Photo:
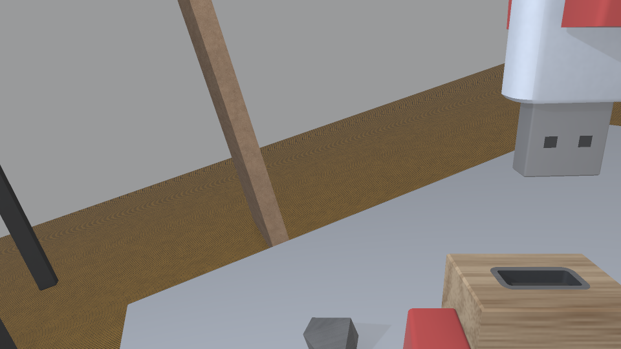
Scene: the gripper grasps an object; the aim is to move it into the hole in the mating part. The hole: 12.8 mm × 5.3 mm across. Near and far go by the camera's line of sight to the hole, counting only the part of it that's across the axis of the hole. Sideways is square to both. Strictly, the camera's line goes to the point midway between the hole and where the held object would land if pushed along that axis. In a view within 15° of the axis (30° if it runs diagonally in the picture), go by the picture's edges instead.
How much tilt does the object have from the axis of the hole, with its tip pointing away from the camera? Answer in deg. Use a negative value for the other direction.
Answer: +2
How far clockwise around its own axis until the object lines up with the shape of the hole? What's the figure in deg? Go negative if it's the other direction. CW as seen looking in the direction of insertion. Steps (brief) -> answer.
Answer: Across its tip, its midline runs from [517, 173] to [591, 171]
Matched to the hole, that would run from [517, 173] to [591, 171]
So it's rolled about 0°
Answer: 0
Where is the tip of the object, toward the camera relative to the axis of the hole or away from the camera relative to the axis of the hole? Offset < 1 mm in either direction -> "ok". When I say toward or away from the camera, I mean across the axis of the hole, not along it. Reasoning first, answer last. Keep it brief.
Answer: Tip at [554, 172], hole at [538, 277]
Gap along the axis ≈ 19.3 mm
Pushed straight in, it lands at [537, 277]
Its miss has a component of 0.3 px toward the camera
Scale that way ≈ 2.6 px/mm
Offset = 0.3 / 2.6 = 0.1 mm
Answer: ok
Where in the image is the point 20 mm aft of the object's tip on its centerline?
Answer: [575, 44]
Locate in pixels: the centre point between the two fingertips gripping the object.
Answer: [583, 28]
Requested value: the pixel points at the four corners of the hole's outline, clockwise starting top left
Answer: [495, 270], [566, 270], [583, 285], [508, 285]
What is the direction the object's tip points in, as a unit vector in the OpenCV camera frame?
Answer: [0.02, 0.95, 0.32]
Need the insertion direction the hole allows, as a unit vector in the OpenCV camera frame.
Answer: [0.00, 0.96, 0.29]
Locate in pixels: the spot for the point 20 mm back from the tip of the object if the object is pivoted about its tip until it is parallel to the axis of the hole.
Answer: [575, 44]
